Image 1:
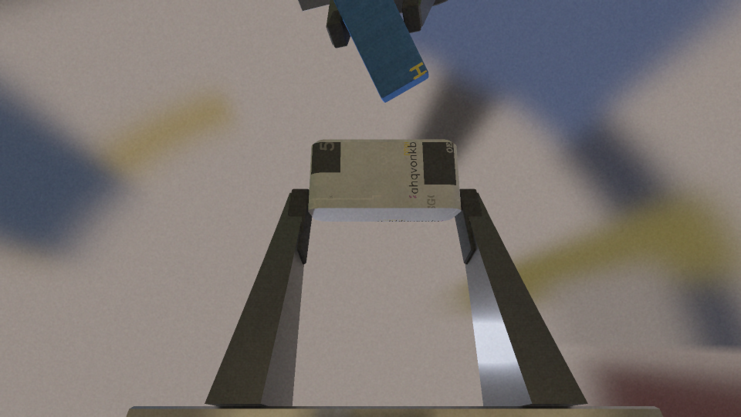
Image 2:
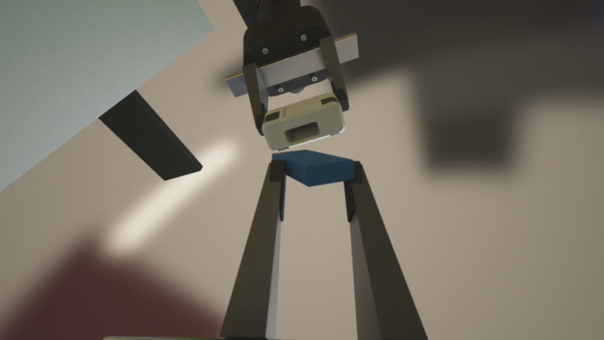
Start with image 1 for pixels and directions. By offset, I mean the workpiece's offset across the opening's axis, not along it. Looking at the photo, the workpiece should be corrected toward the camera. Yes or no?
Yes

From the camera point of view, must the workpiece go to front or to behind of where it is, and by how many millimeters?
To front, 2.0 mm

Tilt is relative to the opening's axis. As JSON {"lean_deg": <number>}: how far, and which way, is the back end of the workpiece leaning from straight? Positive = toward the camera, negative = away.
{"lean_deg": 16}

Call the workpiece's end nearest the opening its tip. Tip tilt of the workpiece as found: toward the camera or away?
As found, the tip is tilted 16° away from the camera.

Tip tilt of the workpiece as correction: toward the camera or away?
As correction, the tip should be tilted 16° toward the camera.

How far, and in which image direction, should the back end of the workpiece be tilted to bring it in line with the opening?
24° to the right

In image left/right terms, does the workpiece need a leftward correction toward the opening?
Yes

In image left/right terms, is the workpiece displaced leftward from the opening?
No

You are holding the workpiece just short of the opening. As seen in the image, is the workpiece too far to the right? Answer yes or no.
Yes
